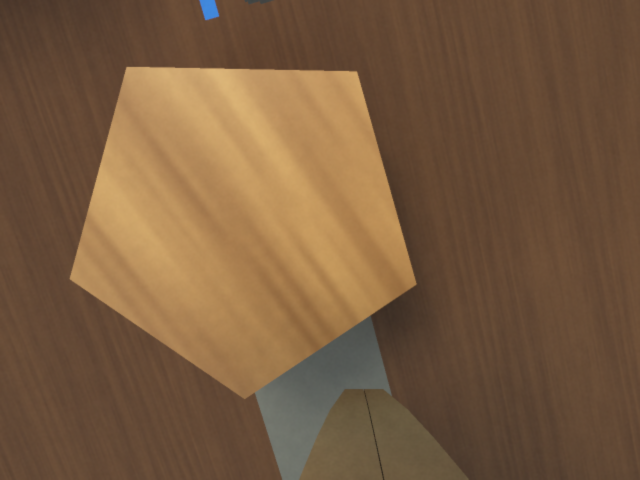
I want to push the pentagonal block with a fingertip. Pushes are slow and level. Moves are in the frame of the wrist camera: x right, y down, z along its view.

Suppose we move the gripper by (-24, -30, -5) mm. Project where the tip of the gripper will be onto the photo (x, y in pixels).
(249, 258)

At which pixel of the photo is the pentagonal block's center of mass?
(257, 213)

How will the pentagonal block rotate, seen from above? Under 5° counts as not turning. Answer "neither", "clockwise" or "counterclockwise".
clockwise

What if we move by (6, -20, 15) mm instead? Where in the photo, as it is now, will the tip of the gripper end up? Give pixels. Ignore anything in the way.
(380, 296)
